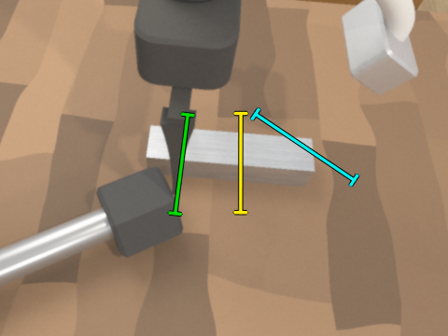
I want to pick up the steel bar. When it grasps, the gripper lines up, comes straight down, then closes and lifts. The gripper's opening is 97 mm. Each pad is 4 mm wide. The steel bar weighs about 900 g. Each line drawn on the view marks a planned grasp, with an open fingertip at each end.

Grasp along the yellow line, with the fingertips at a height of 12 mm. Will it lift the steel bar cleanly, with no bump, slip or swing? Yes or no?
Yes
